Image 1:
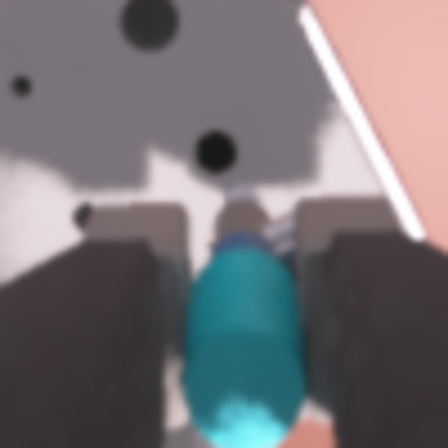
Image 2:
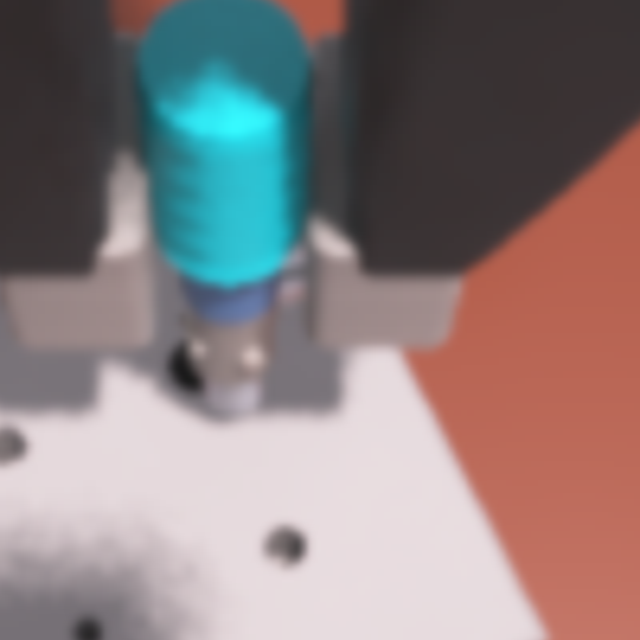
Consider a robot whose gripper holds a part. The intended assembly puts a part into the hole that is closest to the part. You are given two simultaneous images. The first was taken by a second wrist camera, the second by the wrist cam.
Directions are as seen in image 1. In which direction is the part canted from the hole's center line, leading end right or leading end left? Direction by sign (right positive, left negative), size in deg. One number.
0

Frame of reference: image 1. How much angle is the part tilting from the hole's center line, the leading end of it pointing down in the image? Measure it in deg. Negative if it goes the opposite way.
0

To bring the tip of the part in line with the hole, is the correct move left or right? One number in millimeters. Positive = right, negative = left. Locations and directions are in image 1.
-3.7

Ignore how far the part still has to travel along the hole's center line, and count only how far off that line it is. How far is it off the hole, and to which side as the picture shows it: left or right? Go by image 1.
3.7 mm to the right

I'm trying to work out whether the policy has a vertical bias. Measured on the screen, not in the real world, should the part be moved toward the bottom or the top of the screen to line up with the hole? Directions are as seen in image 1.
Top
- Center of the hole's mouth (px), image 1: [215, 152]
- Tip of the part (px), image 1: [243, 205]
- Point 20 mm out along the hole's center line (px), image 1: [212, 194]
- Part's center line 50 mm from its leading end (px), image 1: [244, 362]
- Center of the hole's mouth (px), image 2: [198, 365]
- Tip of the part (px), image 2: [233, 388]
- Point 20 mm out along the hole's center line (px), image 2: [191, 276]
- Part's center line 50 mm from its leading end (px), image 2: [225, 110]
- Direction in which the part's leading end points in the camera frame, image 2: [0.00, 0.31, 0.95]
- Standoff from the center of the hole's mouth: 7.3 mm
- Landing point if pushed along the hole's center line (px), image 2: [234, 416]
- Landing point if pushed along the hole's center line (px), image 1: [243, 190]

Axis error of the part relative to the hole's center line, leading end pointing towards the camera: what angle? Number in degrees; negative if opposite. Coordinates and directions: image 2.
0

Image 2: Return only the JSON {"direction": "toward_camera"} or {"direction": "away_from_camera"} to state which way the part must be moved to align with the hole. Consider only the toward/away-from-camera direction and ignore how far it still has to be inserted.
{"direction": "away_from_camera"}

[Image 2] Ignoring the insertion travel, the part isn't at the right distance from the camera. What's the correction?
Move it farther from the camera.
